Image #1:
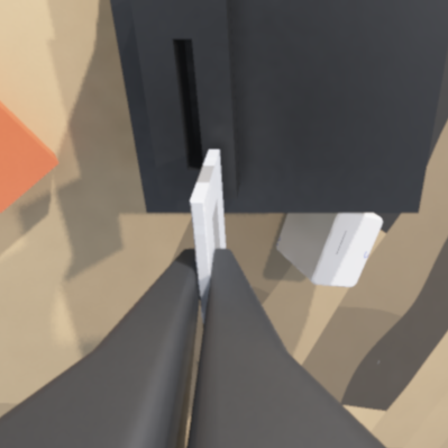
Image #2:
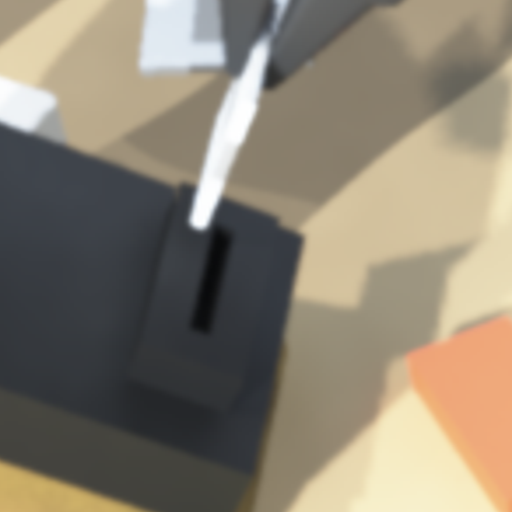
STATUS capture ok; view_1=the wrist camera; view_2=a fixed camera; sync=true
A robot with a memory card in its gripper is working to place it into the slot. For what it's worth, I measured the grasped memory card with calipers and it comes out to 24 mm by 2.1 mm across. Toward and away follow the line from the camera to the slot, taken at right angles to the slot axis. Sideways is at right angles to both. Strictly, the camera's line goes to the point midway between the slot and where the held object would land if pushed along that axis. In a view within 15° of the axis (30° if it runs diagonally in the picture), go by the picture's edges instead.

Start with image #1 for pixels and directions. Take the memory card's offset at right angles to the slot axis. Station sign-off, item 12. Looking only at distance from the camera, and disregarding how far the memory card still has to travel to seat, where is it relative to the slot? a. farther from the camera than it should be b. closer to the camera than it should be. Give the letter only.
a
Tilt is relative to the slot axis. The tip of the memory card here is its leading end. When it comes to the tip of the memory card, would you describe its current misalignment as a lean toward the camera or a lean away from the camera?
Away
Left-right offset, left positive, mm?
-12.4 mm
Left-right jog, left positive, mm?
12.4 mm
